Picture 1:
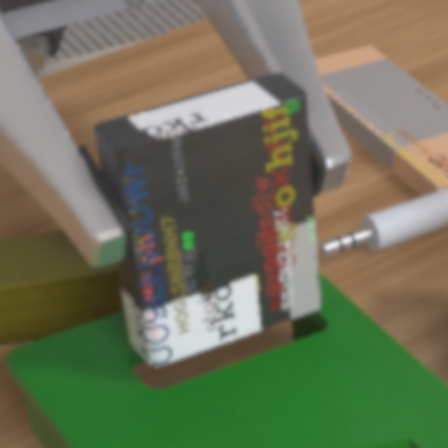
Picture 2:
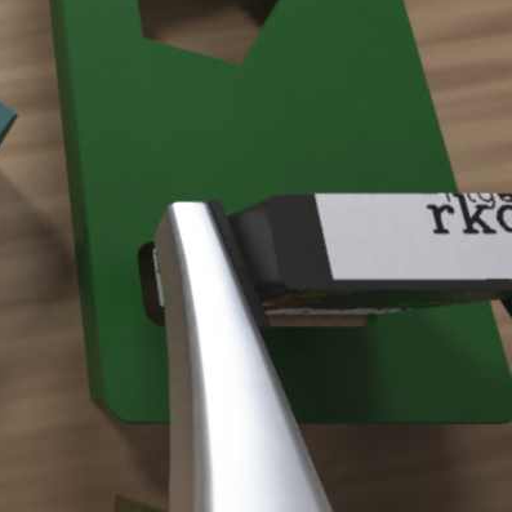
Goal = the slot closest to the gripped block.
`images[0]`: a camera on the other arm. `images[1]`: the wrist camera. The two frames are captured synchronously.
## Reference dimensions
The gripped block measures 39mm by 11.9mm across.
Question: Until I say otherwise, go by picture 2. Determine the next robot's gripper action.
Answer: It's lined up and straight, so slide it straight in.
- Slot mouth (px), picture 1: (228, 342)
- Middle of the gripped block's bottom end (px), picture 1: (227, 323)
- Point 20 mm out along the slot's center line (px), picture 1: (218, 255)
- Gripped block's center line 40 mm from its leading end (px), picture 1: (205, 137)
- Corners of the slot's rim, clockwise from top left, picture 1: (120, 357), (299, 295), (334, 327), (151, 392)
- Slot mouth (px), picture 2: (256, 282)
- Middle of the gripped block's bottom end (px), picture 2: (267, 278)
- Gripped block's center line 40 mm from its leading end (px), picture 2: (402, 246)
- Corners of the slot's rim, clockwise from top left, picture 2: (134, 241), (363, 240), (383, 326), (146, 326)
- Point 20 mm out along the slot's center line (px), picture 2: (311, 270)
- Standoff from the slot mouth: 5 mm
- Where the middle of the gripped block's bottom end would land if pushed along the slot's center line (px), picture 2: (256, 281)
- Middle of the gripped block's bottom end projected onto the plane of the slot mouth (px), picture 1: (229, 342)
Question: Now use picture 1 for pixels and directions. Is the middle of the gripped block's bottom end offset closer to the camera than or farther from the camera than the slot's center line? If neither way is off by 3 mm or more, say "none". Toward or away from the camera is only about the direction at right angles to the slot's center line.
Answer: none
